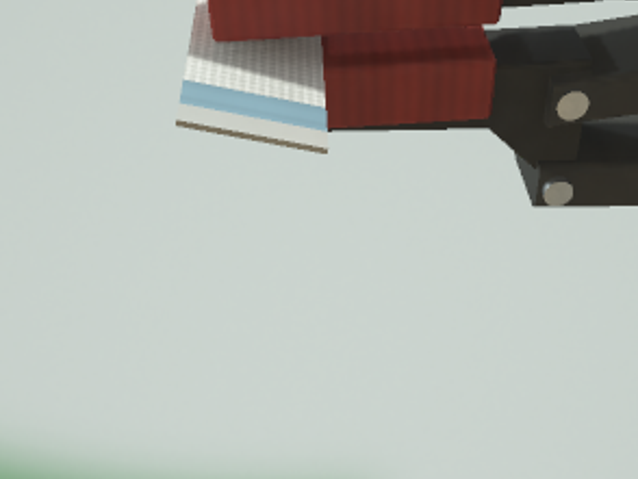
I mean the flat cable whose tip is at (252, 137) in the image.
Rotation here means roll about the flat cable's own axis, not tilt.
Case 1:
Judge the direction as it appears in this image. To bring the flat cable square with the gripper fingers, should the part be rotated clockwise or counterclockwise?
Counterclockwise
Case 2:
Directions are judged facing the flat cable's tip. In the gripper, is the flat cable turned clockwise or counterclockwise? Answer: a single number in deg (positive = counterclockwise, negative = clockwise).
-16.1
